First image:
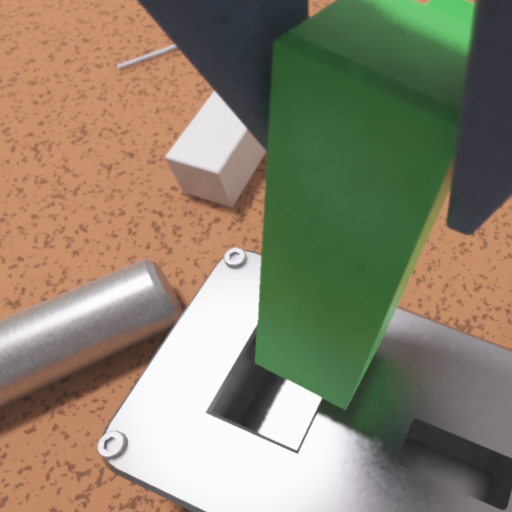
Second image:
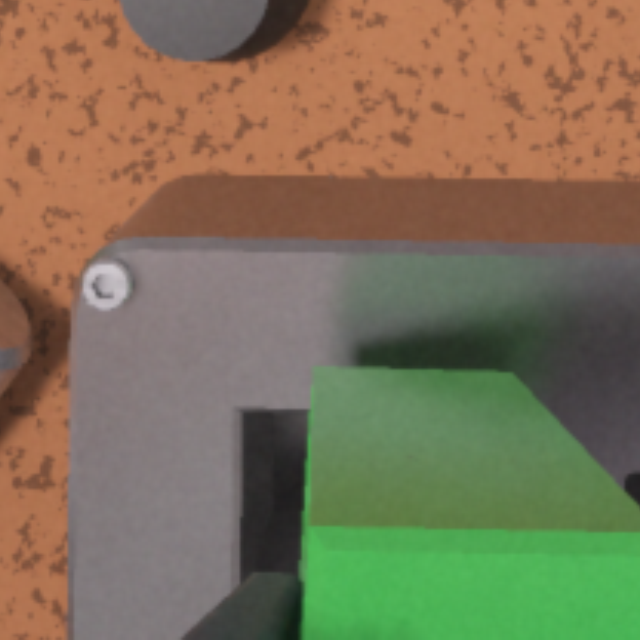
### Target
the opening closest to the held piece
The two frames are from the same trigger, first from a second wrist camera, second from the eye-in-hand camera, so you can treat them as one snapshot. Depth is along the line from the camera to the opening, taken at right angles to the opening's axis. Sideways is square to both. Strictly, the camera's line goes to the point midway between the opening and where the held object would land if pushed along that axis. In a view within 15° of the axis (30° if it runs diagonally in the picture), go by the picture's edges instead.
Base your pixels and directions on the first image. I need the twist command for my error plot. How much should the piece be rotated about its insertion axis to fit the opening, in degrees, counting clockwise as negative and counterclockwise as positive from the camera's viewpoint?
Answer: 2.3°

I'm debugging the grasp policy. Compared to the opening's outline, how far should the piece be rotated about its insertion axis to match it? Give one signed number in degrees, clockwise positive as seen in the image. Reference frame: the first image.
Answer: -2.3°

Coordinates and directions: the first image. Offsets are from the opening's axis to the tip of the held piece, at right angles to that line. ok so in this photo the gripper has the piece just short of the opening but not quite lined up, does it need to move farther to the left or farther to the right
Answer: farther to the left

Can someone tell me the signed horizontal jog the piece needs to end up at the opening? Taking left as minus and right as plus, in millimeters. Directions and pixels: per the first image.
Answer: -14.5 mm

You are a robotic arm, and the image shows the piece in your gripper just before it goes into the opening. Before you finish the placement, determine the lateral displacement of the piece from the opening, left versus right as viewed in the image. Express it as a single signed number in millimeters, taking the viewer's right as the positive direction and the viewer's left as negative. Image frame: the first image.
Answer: +14.5 mm

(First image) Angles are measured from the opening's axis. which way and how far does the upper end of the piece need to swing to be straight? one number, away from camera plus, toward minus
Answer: -3.5°

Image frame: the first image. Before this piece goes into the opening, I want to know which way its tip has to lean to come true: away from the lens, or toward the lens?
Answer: Away from the lens

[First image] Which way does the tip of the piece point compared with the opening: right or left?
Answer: Left
